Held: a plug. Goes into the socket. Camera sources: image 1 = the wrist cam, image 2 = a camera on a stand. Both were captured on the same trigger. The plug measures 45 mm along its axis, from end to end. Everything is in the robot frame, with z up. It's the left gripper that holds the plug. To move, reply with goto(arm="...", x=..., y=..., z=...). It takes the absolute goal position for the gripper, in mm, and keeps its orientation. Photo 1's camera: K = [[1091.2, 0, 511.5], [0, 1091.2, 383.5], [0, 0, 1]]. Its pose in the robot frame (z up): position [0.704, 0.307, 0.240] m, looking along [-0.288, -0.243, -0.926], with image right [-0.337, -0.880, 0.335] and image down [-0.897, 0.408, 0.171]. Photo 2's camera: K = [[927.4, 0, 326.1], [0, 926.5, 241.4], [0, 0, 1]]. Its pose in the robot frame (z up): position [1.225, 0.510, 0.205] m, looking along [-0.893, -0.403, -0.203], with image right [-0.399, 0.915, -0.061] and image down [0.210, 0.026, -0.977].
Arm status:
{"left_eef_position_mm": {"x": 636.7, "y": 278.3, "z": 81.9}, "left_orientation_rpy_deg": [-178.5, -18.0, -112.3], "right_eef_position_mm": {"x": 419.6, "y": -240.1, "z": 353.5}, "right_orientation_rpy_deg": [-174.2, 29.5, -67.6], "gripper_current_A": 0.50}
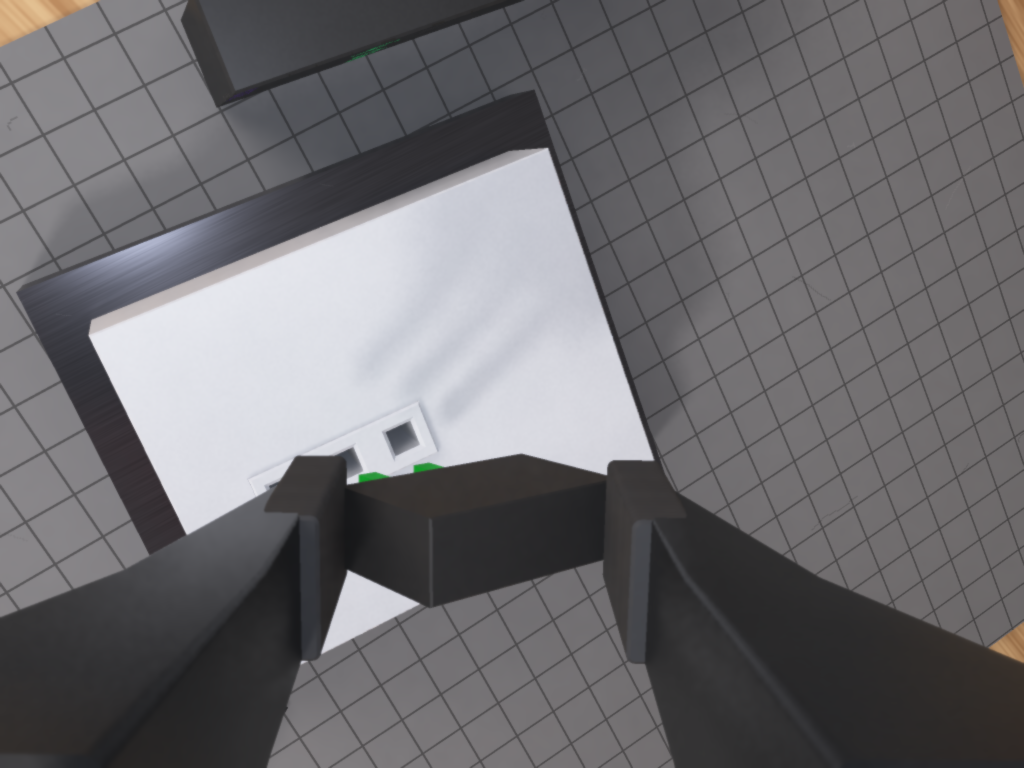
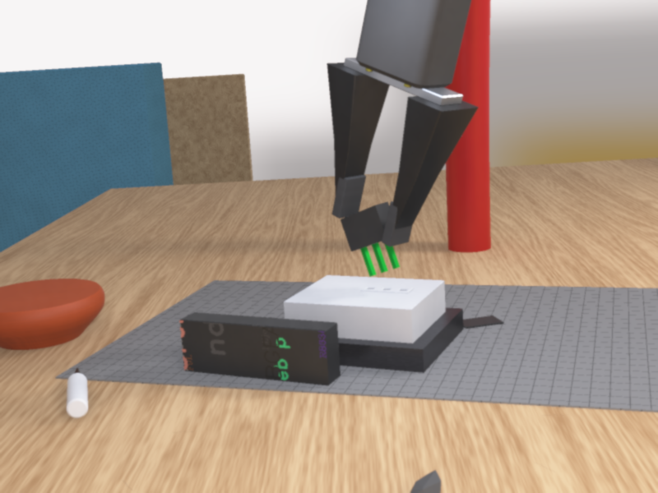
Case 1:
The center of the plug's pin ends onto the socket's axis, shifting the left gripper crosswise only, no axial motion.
goto(arm="left", x=637.6, y=279.4, z=81.9)
